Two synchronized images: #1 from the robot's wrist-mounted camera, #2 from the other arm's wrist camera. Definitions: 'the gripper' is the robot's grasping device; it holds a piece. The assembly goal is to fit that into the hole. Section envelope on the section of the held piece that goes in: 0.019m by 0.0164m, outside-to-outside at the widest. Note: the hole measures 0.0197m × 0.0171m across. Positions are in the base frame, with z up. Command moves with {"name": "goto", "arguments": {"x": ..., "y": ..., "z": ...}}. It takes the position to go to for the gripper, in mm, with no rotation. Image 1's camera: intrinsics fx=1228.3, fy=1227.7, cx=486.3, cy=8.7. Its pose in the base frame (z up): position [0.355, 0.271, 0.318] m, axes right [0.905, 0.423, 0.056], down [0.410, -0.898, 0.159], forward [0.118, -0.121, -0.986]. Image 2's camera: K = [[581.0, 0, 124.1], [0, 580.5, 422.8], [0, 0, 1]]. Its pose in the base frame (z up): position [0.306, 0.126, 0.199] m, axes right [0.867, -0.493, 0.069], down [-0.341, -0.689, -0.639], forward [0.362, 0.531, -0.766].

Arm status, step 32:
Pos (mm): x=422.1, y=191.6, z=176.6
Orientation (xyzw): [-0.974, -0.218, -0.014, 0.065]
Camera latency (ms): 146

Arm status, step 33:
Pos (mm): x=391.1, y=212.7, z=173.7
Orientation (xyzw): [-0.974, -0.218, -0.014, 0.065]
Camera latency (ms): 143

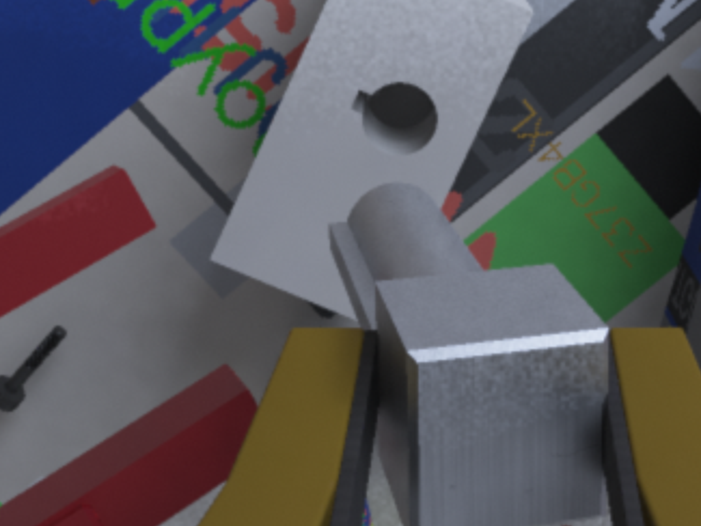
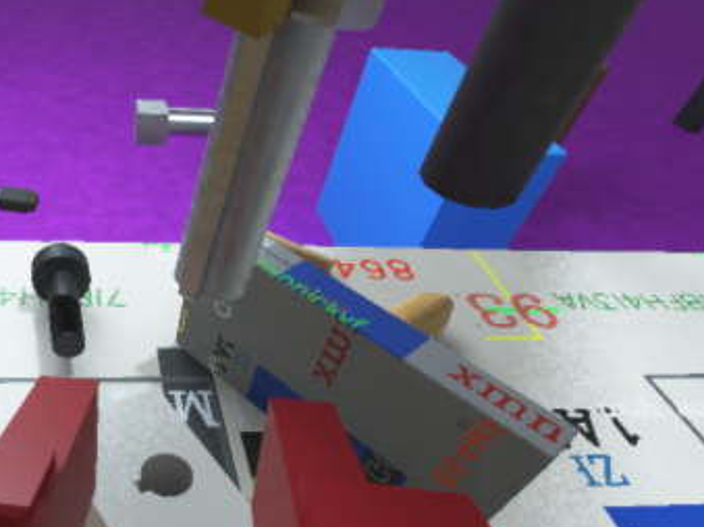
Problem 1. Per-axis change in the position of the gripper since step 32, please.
x=-31.0, y=21.1, z=-2.9

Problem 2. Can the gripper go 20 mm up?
{"name": "goto", "arguments": {"x": 391.1, "y": 212.7, "z": 193.7}}

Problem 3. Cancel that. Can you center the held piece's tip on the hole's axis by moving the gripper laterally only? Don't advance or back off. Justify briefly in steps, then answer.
Now at x=391.1, y=212.7, z=173.7
Move by x=0.1, y=0.0, z=0.0
x: 391.1 + 0.1 = 391.2
y: 212.7 + 0.0 = 212.7
z: 173.7 + 0.0 = 173.7
Answer: {"name": "goto", "arguments": {"x": 391.2, "y": 212.7, "z": 173.7}}
